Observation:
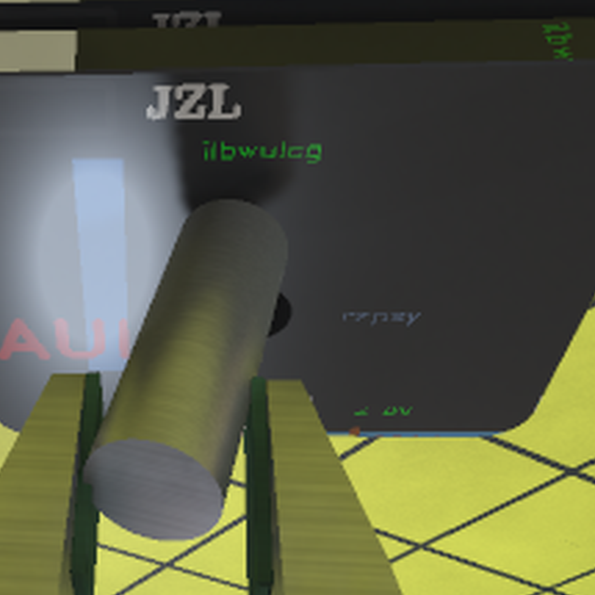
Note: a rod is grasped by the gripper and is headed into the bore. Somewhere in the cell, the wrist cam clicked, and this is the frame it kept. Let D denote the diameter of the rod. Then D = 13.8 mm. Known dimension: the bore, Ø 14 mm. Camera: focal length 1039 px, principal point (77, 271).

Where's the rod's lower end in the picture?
(233, 246)
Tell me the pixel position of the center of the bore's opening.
(242, 314)
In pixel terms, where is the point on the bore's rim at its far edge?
(244, 343)
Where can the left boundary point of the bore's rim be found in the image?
(193, 318)
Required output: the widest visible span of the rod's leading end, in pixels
110 px
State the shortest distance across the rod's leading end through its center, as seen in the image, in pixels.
88 px
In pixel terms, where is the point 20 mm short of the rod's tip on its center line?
(200, 346)
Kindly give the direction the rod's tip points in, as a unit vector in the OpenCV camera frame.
[0.30, -0.58, 0.76]
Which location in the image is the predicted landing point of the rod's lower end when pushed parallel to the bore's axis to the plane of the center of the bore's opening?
(231, 218)
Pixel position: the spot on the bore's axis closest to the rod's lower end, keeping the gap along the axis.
(244, 340)
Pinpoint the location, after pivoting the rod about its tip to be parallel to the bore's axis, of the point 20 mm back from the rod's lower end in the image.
(244, 378)
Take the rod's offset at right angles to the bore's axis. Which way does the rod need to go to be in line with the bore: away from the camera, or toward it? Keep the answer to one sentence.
It needs to go away from the camera.
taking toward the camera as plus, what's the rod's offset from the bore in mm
+20.4 mm
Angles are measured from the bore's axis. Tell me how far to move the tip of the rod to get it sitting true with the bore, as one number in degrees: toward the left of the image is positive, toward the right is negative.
13°
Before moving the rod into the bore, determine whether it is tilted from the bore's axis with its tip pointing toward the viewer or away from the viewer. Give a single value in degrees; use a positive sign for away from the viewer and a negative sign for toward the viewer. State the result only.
15
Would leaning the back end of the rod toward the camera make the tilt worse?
Yes
